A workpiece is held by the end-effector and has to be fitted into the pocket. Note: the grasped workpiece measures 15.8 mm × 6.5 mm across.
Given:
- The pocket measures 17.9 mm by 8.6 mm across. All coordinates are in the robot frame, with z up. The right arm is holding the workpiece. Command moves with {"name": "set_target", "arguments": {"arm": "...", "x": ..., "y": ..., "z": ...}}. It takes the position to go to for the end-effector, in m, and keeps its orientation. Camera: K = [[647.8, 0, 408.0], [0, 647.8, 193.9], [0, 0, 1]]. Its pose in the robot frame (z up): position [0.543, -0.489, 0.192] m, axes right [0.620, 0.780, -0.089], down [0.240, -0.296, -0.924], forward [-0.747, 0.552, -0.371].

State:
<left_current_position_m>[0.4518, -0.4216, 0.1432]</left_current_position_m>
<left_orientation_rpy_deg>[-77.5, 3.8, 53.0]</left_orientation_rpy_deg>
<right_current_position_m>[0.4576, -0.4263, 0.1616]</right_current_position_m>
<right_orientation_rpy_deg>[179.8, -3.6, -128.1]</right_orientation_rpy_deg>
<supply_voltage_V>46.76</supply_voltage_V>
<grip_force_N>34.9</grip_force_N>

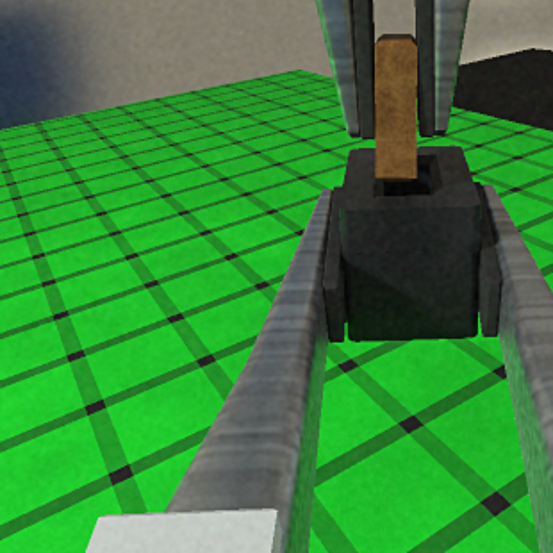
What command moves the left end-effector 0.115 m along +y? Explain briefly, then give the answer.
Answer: Now at [0.4518, -0.4216, 0.1432]
Move by [0.0000, 0.1150, 0.0000]
x: 0.4518 + 0.0000 = 0.4518
y: -0.4216 + 0.1150 = -0.3066
z: 0.1432 + 0.0000 = 0.1432
Answer: {"name": "set_target", "arguments": {"arm": "left", "x": 0.4518, "y": -0.3066, "z": 0.1432}}

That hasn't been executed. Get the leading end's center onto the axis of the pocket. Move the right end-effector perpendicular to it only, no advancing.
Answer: {"name": "set_target", "arguments": {"arm": "right", "x": 0.4577, "y": -0.4239, "z": 0.1615}}
